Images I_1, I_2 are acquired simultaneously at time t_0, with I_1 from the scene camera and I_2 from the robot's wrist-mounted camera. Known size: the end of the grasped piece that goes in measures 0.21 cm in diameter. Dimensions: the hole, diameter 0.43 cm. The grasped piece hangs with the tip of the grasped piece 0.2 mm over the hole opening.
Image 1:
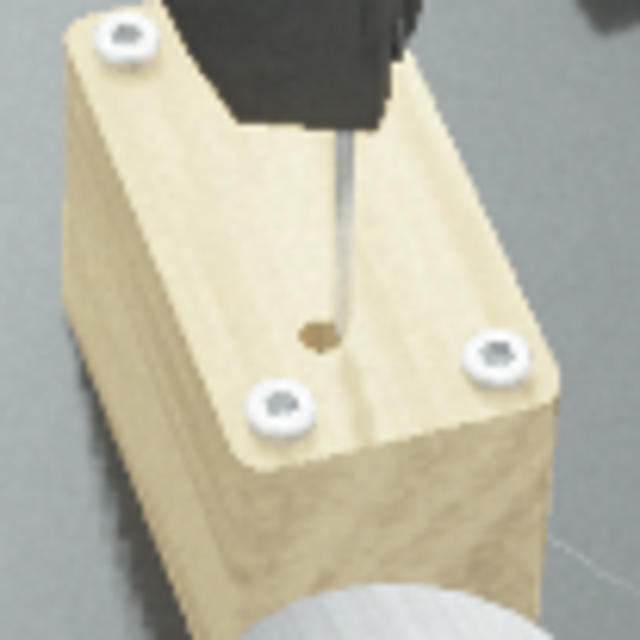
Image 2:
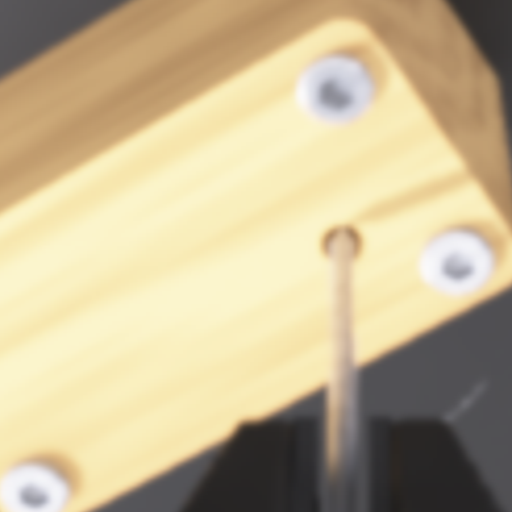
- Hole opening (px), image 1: [321, 335]
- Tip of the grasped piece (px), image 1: [342, 339]
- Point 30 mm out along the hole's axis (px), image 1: [333, 116]
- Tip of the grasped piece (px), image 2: [342, 226]
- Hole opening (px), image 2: [342, 244]
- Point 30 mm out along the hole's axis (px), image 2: [341, 424]
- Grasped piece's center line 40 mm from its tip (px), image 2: [342, 491]
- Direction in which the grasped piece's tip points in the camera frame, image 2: [-0.01, -0.50, 0.87]
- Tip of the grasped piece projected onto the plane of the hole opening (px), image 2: [342, 226]
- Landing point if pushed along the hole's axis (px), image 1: [342, 340]

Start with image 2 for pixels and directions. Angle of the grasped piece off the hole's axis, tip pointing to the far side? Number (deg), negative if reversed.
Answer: -2

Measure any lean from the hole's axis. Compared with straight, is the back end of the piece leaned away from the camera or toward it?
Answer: Away from the camera

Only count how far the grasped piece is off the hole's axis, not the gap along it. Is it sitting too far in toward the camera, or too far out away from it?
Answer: Too far in toward the camera

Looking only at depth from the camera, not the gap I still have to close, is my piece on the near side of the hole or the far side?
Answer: It's on the near side.
